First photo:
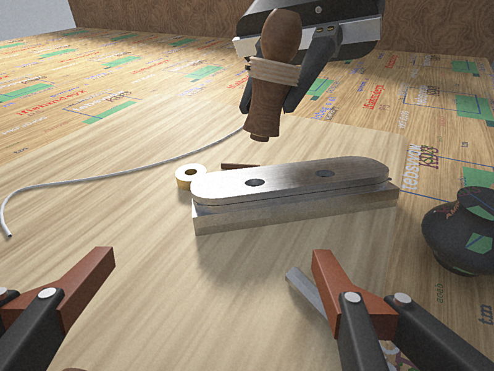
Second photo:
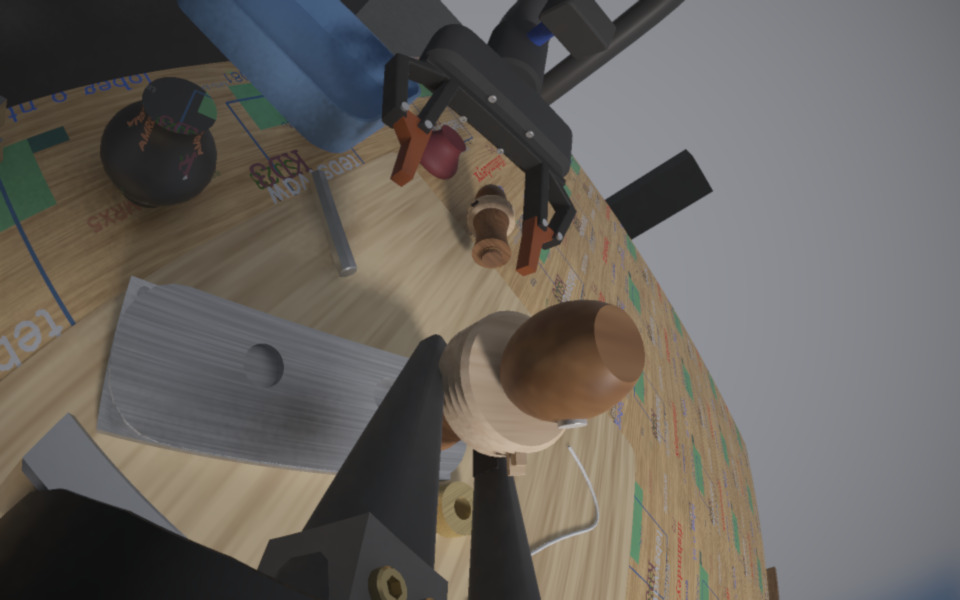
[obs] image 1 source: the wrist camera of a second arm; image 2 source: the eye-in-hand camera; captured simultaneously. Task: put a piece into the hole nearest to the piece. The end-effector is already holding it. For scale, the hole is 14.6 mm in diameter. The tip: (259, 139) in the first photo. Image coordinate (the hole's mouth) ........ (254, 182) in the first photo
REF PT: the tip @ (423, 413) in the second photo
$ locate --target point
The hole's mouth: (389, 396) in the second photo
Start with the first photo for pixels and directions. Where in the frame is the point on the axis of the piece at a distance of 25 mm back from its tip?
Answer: (266, 103)

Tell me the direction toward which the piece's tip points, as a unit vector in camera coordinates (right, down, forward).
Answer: [-0.19, 0.90, 0.39]

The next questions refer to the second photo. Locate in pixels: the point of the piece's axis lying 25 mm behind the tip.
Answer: (464, 399)

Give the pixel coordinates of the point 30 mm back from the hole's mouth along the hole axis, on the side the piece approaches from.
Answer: (443, 386)

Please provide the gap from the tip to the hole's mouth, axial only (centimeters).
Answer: 2.81

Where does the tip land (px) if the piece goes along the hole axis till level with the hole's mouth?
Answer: (373, 418)

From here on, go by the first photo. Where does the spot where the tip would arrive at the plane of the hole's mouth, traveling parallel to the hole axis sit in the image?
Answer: (260, 176)

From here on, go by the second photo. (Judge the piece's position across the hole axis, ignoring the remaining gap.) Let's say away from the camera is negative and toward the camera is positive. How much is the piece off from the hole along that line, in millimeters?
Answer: +9.0 mm

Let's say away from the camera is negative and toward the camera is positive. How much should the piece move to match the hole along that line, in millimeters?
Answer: -9.0 mm

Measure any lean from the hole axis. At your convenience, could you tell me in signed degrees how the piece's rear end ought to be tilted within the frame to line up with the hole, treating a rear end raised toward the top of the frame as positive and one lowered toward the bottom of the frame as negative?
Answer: -6°

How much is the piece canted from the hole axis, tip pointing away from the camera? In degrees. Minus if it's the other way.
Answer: +14

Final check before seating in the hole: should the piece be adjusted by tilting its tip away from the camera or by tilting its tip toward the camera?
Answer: It should be adjusted by tilting its tip 14° toward the camera.

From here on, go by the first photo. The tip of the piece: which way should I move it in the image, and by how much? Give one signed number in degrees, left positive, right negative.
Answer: -15°

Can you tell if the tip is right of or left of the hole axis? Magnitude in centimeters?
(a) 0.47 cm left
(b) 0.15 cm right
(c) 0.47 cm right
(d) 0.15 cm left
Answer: c
